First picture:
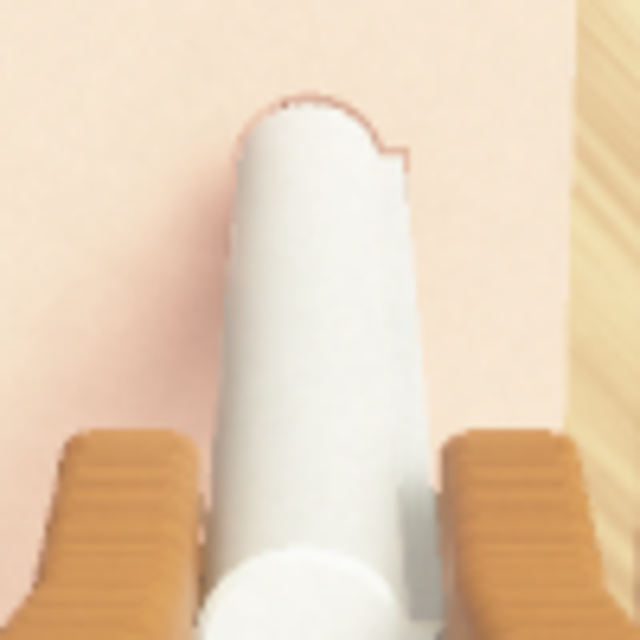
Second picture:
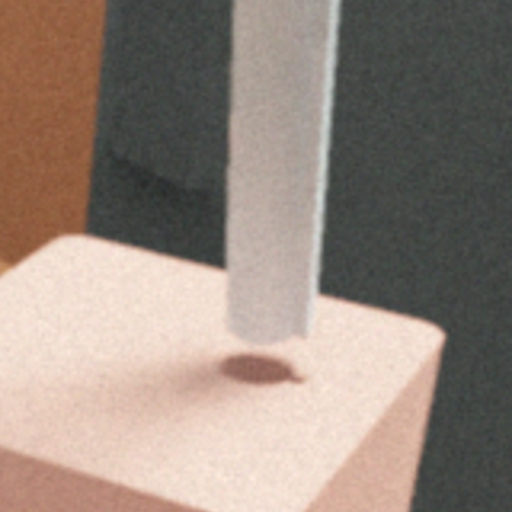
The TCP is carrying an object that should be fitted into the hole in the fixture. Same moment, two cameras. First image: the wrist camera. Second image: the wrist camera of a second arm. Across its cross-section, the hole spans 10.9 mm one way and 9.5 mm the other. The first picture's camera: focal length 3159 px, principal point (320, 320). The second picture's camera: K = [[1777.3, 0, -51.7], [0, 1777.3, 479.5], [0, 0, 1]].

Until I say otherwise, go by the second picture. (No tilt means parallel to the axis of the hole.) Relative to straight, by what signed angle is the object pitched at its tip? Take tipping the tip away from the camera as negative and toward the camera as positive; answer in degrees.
-17°
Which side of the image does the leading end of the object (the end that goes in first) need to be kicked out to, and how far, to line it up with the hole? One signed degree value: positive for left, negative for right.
4°
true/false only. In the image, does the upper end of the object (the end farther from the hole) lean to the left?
true
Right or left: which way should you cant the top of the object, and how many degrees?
Right, 4 degrees
